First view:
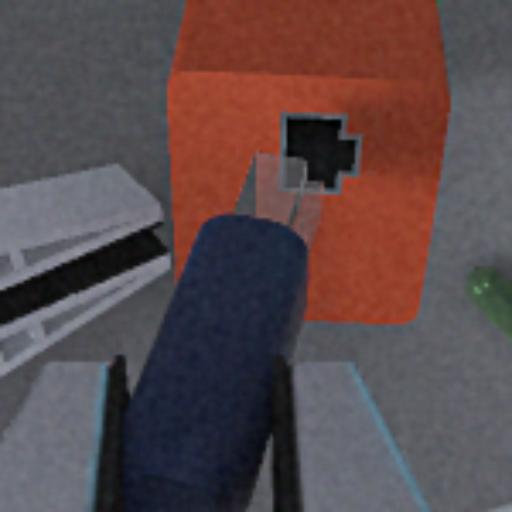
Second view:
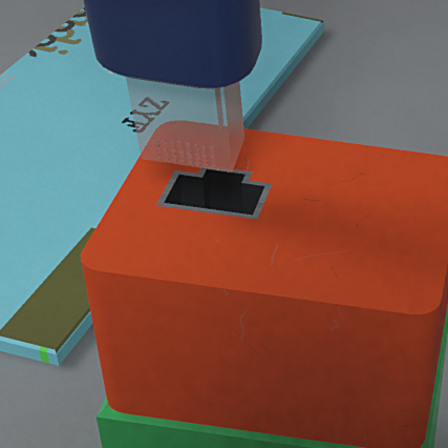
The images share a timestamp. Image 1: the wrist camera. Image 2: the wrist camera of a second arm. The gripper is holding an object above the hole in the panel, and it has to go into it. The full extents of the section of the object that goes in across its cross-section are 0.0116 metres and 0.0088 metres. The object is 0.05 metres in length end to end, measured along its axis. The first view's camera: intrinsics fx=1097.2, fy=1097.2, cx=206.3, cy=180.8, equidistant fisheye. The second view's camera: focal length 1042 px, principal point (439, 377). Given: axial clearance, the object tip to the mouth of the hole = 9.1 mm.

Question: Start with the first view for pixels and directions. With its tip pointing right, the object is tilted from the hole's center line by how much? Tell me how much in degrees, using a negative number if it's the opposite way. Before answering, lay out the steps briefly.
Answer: Tip at (281, 189)
30 mm back along its center line: (221, 366)
If it were straight, that would be at (266, 369)
The difference has a component of 45.6 px left
At about 9.22 px/mm, that's 45.6 / 9.22 = 4.9 mm
Its back end leans asin(4.9 / 30) = 9° that way, so its tip points right
=> 9
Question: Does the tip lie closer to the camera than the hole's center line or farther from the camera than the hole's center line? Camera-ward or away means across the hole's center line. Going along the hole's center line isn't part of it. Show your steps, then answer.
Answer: The first view: tip at (281, 189), hole at (312, 154)
The second view: tip at (194, 149), hole at (215, 194)
Let g be the gap along the axis, d the offset away from the first view's camera, and s the offset to the right in the first view
s ≈ -3.8 mm
In the first view it looks 4.7 mm out along the axis: 0.62 g + 0.78 d + 0.02 s = 4.7
In the second view it looks 5.7 mm out along the axis: 0.83 g - 0.17 d + 0.53 s = 5.7
Solving: g = 9.1 mm, d = -1.1 mm
=> Closer
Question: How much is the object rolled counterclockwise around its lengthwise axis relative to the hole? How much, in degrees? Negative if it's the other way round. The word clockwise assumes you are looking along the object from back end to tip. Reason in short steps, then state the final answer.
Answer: Across its tip, its midline runs from (247, 184) to (314, 195)
Matched to the hole, that would run from (247, 184) to (314, 195)
So it's rolled about 0°
=> 0
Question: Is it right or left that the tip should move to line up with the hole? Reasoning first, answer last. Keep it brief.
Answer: Tip at (281, 189), hole at (312, 154)
Gap along the axis ≈ 9.1 mm
Pushed straight in, it lands at (284, 145)
Its miss has a component of 28.2 px left
Scale that way ≈ 7.43 px/mm
Offset = 28.2 / 7.43 = 3.8 mm
=> Right
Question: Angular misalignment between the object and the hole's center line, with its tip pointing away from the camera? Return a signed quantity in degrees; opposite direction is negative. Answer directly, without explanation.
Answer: -1
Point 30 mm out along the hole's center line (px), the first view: (304, 317)
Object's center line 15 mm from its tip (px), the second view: (180, 50)
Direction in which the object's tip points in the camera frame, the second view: [-0.08, 0.60, 0.80]
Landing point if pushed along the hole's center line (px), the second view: (199, 208)
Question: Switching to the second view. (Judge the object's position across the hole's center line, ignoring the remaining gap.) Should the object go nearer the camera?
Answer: No
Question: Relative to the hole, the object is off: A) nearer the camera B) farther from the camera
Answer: A
